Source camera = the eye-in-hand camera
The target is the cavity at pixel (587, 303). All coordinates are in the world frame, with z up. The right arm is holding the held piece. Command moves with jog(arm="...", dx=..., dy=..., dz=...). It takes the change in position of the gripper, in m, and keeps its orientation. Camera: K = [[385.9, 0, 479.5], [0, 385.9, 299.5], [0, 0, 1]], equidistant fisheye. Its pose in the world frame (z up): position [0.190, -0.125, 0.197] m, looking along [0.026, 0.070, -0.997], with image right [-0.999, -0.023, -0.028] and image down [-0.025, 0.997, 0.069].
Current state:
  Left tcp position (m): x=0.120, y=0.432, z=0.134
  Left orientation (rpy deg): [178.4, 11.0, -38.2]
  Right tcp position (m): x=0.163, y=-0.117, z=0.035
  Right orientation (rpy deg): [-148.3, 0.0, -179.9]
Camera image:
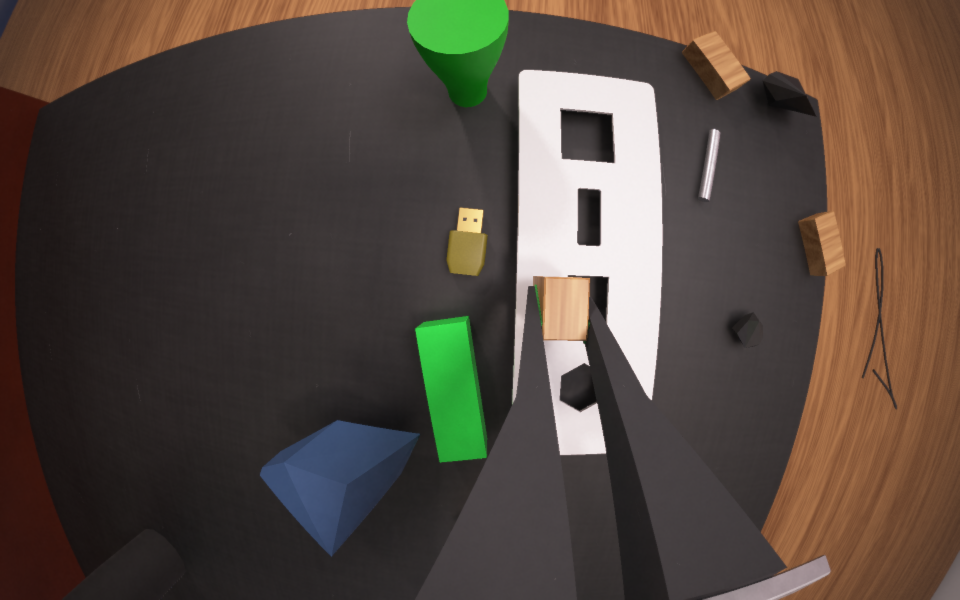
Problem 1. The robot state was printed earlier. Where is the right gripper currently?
x=0.163, y=-0.117, z=0.035

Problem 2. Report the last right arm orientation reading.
[-148.3, 0.0, -179.9]

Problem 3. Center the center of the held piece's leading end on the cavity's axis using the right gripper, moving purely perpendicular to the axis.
jog(arm="right", dx=-0.020, dy=0.001, dz=0.000)
